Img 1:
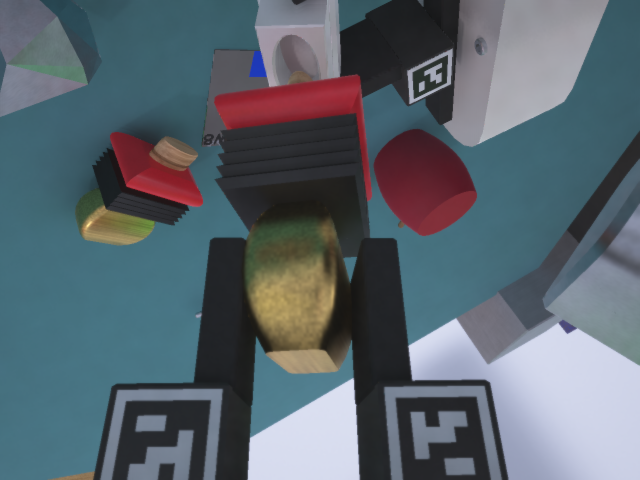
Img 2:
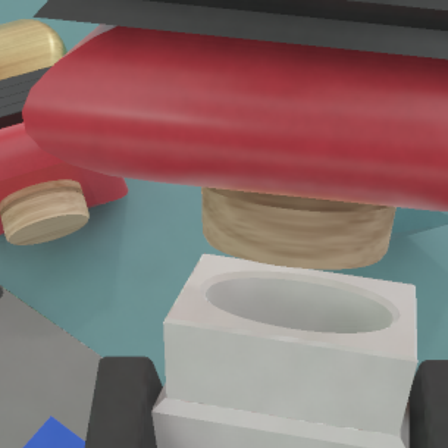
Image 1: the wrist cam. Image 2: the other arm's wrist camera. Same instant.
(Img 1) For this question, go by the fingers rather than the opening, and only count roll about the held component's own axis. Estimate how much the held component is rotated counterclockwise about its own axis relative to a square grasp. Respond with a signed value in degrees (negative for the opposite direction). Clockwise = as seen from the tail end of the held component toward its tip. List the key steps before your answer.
Across its tip, its midline runs from [290, 102] to [320, 98]
Square in the fingers, that would run from [289, 100] to [320, 100]
So it's rolled about 11° counterclockwise
Answer: 11
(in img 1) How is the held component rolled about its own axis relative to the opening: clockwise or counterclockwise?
counterclockwise
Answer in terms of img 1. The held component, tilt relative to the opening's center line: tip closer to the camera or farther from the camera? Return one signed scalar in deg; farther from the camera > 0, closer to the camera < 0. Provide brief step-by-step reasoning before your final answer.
Tip at [305, 100]
50 mm back along its center line: [305, 281]
If it were straight, that would be at [283, 281]
The difference has a component of 1.7 px closer to the camera
At about 1.77 px/mm, that's 1.7 / 1.77 = 1.0 mm
Its tail end leans asin(1.0 / 50) = 1° that way, so its tip points farther from the camera
Answer: 1
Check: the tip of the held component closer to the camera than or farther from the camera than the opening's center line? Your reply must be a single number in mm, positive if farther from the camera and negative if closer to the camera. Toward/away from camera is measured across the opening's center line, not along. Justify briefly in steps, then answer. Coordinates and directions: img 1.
Img 1: tip at [305, 100], opening at [297, 74]
Img 2: tip at [294, 246], opening at [299, 300]
Let g be the gap along the axis, d the offset away from img 1's camera, and s the offset to the right in img 1
s ≈ 3.0 mm
In img 1 it looks 5.8 mm out along the axis: 0.68 g + 0.74 d - 0.01 s = 5.8
In img 2 it looks -1.2 mm across the axis (right is positive): -0.95 d - 0.3 s = -1.2
Solving: g = 8.2 mm, d = 0.3 mm
Answer: 0.3
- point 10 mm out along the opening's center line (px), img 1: [293, 102]
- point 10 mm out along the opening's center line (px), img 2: [307, 223]
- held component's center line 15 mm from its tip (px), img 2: [306, 109]
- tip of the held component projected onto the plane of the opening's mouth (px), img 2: [288, 311]
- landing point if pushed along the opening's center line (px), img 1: [308, 77]
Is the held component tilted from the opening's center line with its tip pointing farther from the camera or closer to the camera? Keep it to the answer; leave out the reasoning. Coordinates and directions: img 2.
farther
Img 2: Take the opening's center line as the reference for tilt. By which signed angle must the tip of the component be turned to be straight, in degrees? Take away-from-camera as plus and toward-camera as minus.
-5°
